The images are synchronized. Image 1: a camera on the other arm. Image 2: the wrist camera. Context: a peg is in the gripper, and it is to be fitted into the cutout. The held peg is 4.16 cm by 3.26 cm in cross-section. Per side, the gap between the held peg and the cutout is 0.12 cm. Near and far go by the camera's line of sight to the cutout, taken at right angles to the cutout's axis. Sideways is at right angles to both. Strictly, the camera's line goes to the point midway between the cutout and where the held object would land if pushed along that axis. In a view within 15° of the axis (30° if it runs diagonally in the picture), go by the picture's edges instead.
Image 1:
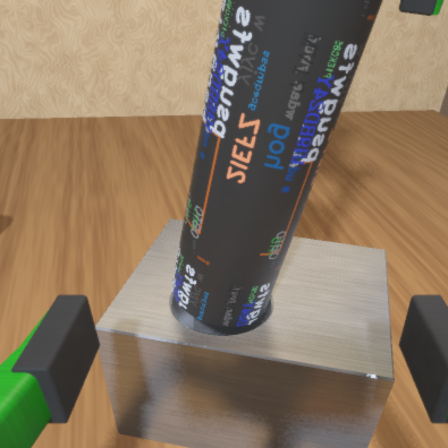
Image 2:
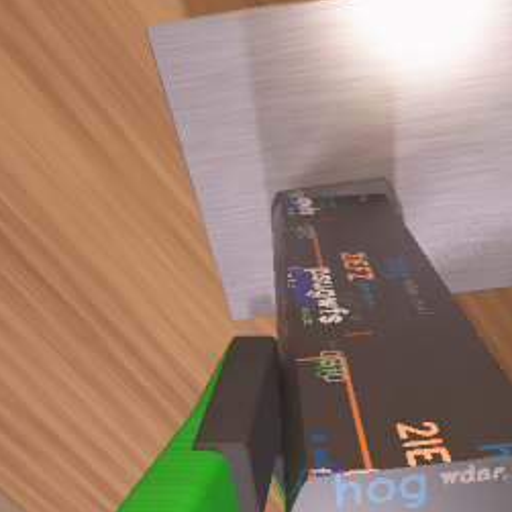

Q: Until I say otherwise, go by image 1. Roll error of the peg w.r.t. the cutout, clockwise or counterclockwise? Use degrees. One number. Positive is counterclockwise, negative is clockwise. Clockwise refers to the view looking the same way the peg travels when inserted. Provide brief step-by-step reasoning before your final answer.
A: Across its leading end, its midline runs from (177, 274) to (264, 312)
Matched to the cutout, that would run from (174, 278) to (265, 308)
So it's rolled about 8° clockwise
Answer: -8

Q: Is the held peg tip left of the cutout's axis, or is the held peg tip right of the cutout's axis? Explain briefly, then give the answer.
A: Leading end at (220, 293), cutout at (221, 300)
Gap along the axis ≈ 4.4 mm
Pushed straight in, it lands at (220, 301)
Its miss has a component of 1.7 px left
Scale that way ≈ 2.28 px/mm
Offset = 1.7 / 2.28 = 0.7 mm
Answer: left

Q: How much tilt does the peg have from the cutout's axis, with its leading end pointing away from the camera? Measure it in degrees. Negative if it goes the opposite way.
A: +2

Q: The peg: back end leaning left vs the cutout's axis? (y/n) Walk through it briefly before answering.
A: Leading end at (220, 293)
50 mm back along its center line: (249, 187)
If it were straight, that would be at (221, 180)
The difference has a component of 28.0 px right
At about 2.81 px/mm, that's 28.0 / 2.81 = 10.0 mm
Its back end leans asin(10.0 / 50) = 12° that way, so its leading end points left
Answer: no
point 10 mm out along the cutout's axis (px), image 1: (222, 282)
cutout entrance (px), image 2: (337, 225)
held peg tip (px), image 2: (334, 232)
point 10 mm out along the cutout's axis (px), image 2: (334, 235)
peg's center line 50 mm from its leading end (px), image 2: (352, 284)
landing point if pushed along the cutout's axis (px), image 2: (336, 227)
